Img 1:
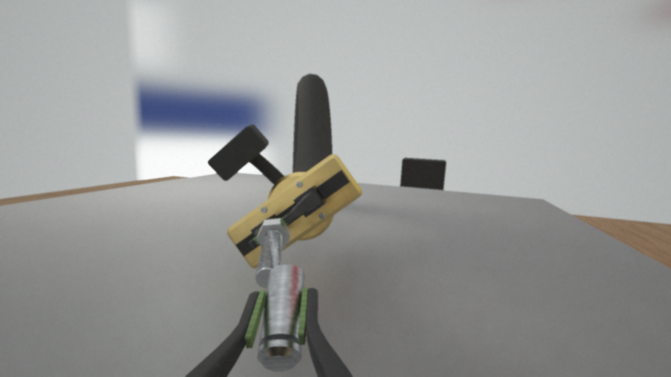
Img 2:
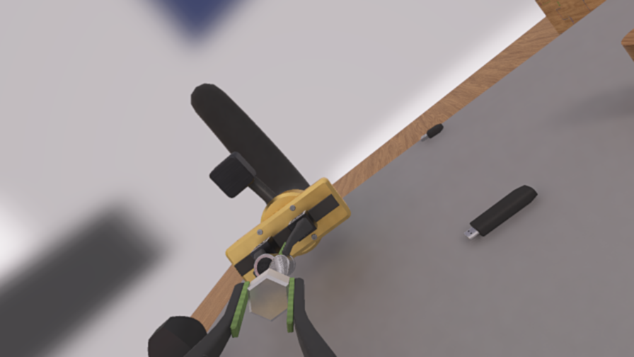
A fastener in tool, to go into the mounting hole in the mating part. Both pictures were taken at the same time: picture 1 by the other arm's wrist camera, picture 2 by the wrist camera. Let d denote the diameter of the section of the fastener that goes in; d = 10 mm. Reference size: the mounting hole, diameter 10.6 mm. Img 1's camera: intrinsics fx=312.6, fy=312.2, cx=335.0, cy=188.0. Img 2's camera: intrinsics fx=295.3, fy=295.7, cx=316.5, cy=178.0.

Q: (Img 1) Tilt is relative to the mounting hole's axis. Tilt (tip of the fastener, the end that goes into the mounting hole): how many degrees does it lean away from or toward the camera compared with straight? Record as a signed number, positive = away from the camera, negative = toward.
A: -20°
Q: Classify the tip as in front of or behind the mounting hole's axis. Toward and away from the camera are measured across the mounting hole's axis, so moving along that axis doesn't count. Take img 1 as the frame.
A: behind
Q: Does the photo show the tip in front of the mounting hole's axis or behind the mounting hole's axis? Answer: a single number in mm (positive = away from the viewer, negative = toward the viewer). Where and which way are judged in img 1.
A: 5
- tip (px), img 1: [266, 278]
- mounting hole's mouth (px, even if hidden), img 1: [286, 275]
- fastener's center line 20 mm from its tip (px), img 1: [270, 255]
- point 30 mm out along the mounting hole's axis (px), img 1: [291, 224]
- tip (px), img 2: [280, 263]
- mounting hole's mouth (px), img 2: [265, 267]
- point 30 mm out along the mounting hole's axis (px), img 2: [239, 270]
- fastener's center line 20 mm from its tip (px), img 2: [276, 275]
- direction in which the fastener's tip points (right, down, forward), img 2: [-0.03, 0.01, 1.00]
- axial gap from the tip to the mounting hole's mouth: 2 mm
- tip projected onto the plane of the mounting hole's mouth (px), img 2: [281, 263]
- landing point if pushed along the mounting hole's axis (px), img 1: [266, 282]
